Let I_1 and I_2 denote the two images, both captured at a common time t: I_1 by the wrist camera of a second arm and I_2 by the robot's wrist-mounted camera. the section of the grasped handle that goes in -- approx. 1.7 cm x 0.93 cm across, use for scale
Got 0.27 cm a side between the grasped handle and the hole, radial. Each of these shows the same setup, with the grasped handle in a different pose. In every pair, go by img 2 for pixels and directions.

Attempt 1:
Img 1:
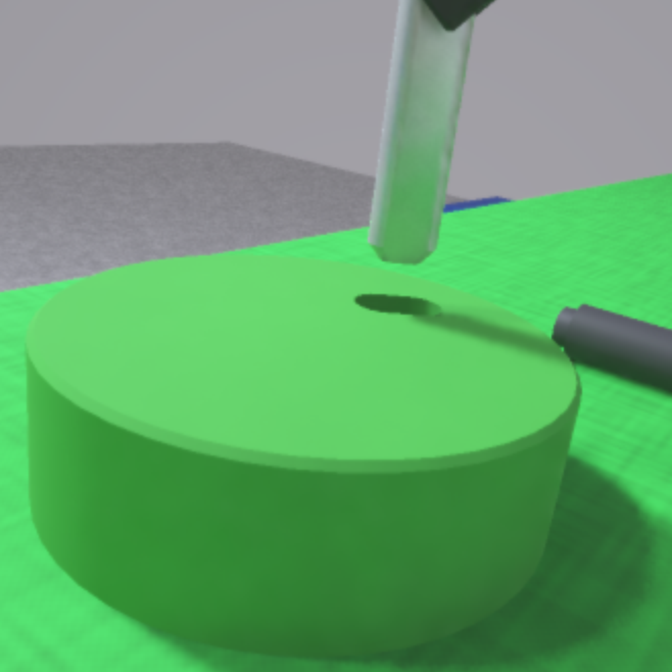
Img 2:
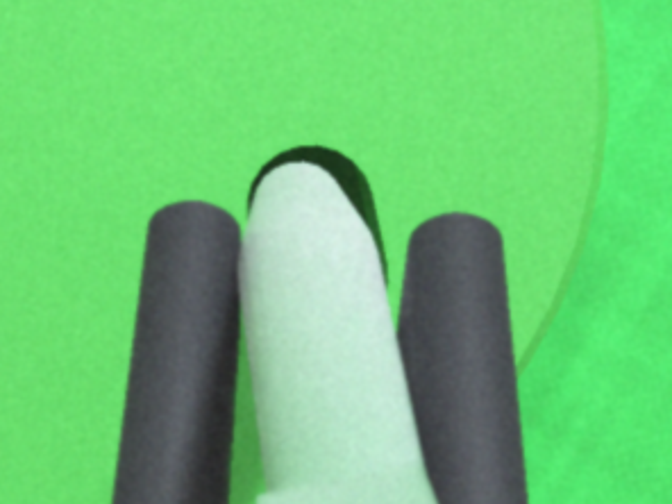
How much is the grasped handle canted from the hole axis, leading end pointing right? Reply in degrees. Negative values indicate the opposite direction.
0
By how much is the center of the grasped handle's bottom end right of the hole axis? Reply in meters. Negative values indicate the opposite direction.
-0.0015
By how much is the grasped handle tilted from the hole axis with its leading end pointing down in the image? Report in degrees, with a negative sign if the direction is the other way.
0
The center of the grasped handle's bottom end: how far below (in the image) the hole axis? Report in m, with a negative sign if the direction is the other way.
-0.0012

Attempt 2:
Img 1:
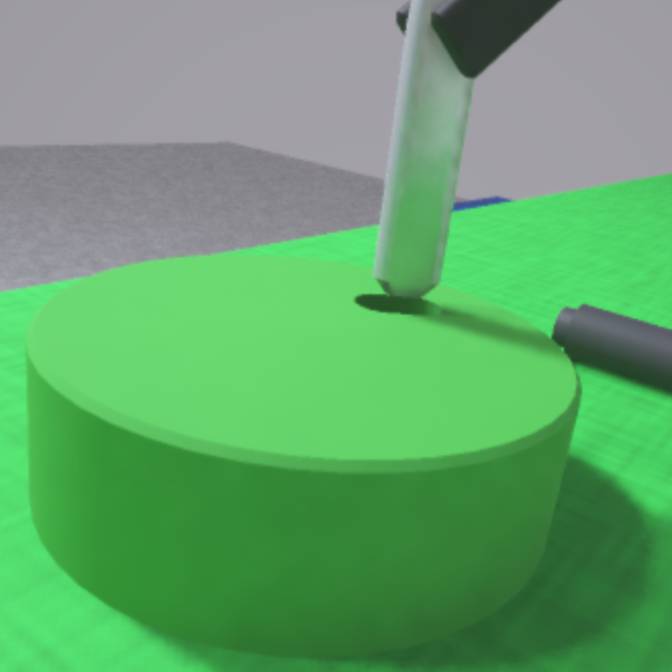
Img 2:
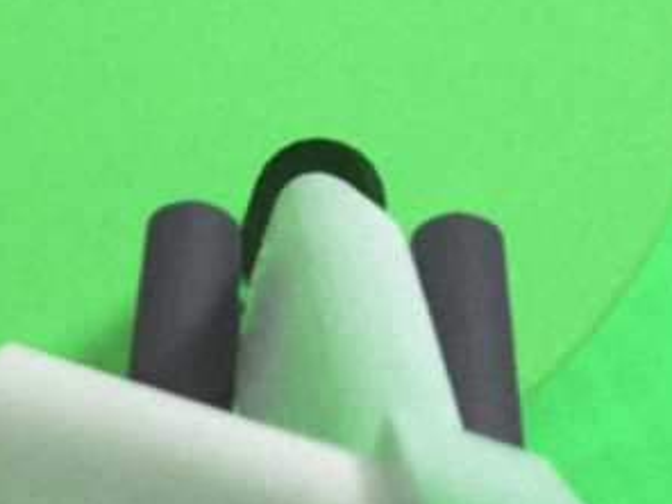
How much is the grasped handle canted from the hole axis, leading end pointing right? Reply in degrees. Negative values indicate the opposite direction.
0
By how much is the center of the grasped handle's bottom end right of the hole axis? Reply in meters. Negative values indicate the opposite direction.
-0.0003
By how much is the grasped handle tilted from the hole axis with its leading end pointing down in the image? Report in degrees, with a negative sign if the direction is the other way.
0
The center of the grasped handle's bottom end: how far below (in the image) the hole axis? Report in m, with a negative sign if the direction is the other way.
0.0010

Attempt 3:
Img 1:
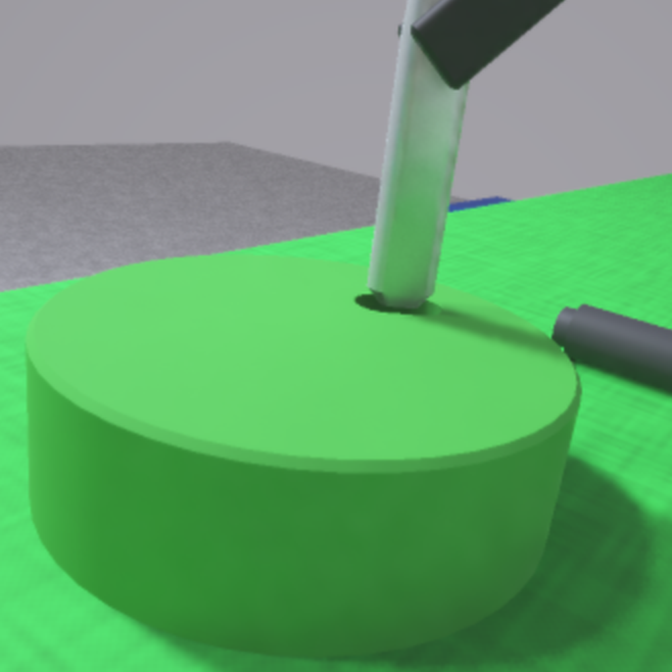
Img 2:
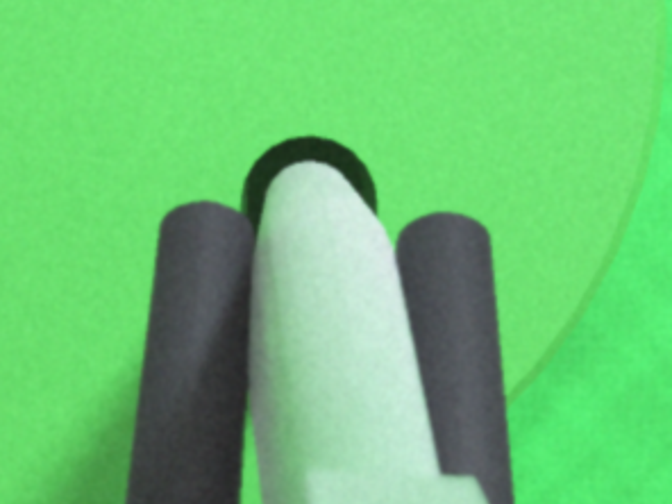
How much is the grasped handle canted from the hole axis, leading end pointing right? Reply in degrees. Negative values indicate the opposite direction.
0
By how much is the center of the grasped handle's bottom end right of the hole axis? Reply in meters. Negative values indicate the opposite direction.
0.0000
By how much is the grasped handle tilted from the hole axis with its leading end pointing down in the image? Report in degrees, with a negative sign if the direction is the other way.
0
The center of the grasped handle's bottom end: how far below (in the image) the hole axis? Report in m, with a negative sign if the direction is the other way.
0.0000

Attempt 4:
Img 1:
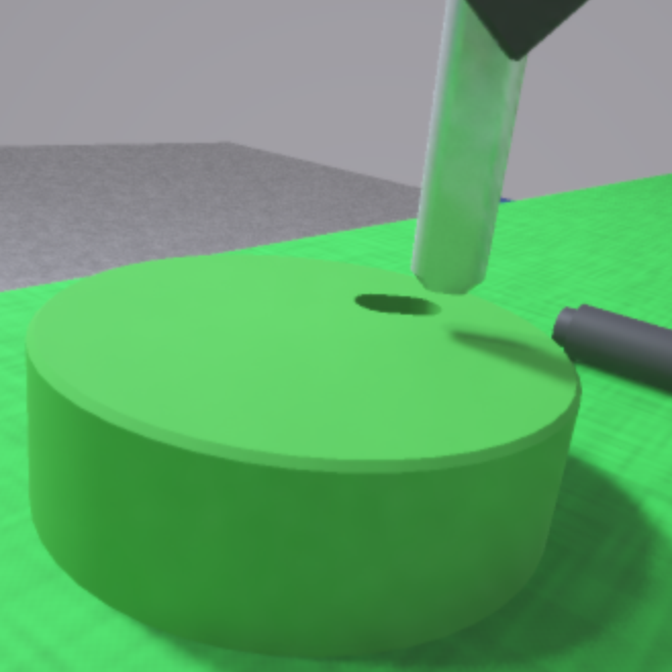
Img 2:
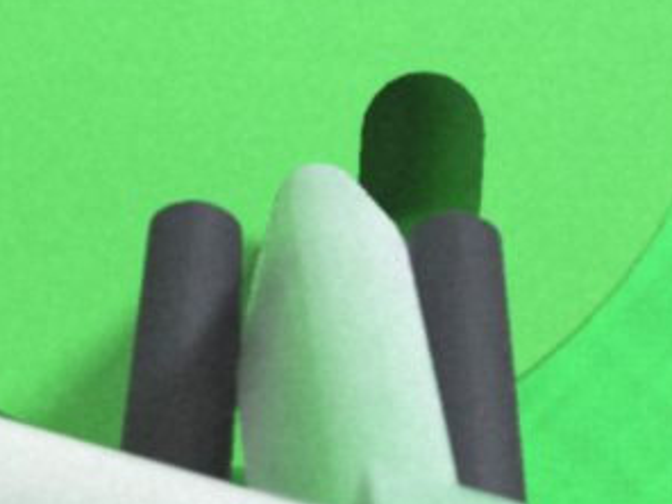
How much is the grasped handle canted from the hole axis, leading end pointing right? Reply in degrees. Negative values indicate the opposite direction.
10
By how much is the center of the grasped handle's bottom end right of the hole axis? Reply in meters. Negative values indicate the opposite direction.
-0.0149
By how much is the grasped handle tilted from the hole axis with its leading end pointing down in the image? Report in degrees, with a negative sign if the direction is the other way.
4
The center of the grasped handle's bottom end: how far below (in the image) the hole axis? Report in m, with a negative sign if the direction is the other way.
0.0063

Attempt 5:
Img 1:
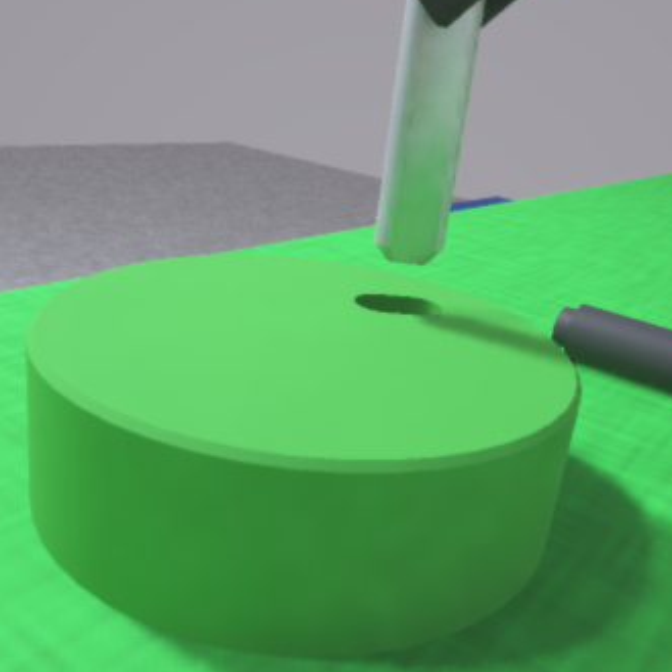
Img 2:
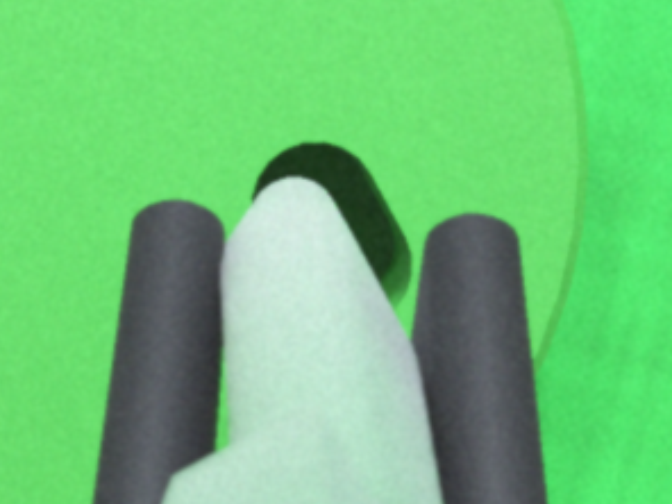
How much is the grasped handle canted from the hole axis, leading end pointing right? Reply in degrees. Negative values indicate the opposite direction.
0
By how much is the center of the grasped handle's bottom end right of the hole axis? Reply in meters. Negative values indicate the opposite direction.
-0.0024
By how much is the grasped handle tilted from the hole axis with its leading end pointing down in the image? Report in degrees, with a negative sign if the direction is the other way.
0
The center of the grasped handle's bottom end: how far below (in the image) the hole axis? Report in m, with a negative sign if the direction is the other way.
0.0011
